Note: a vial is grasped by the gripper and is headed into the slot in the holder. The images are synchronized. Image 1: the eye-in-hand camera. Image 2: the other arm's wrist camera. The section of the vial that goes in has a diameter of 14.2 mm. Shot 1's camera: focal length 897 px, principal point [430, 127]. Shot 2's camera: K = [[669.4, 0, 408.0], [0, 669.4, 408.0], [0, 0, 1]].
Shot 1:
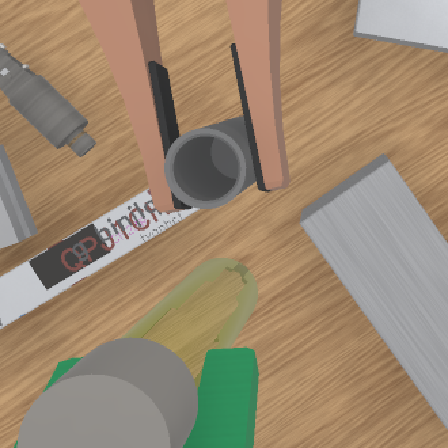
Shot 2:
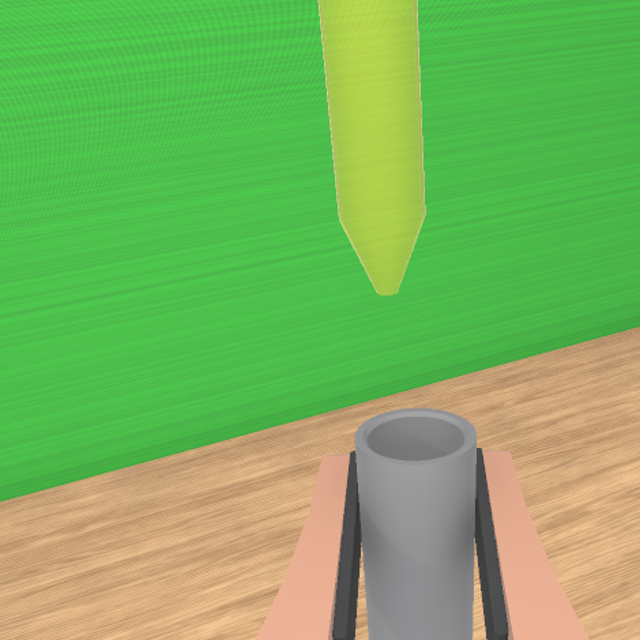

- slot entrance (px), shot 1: [205, 168]
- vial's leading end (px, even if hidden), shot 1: [233, 279]
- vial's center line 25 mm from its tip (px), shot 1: [209, 308]
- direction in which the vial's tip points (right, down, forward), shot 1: [-0.04, -0.05, 1.00]
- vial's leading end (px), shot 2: [387, 292]
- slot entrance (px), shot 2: [415, 434]
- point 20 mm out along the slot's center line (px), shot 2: [412, 306]
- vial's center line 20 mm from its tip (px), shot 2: [379, 170]
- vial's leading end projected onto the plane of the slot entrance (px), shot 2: [390, 375]
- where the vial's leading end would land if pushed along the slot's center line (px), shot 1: [246, 263]
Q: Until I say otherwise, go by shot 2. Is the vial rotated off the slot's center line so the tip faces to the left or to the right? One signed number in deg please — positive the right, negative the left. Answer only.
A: 1.4
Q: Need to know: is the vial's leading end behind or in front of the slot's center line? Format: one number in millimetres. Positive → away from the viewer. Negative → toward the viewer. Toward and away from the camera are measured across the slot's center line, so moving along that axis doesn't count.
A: 23
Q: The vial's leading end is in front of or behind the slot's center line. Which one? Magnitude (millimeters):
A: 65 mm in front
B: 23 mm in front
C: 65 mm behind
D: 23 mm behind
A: D
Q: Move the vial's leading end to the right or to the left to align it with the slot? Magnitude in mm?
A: 4 mm right
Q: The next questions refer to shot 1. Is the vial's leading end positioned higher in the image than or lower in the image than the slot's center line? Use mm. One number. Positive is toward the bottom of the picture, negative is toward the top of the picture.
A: 22
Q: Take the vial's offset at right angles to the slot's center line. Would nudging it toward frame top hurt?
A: No
